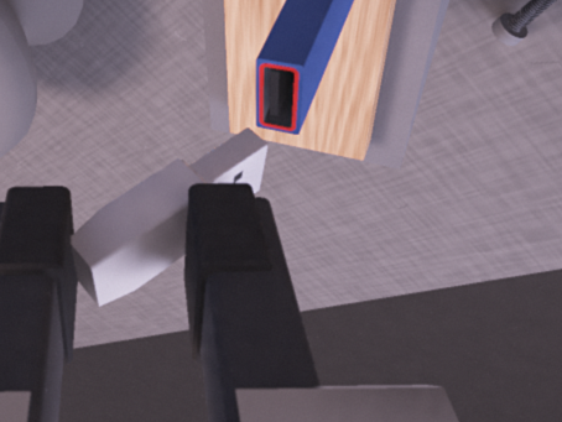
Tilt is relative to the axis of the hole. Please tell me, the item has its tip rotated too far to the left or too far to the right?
Too far to the right.

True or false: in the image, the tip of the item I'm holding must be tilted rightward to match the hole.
False

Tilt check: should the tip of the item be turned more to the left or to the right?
left

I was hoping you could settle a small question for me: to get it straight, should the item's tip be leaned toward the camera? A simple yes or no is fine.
No

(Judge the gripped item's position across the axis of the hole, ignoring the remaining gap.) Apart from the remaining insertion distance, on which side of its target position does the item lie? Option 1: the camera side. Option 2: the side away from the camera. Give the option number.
2

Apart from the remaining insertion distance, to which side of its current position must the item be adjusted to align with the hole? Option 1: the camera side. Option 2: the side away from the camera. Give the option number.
1

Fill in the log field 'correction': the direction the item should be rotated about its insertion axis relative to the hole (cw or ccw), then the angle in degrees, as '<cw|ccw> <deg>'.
ccw 7.9

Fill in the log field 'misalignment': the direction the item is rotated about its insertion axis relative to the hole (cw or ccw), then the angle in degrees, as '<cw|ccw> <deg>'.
cw 7.9
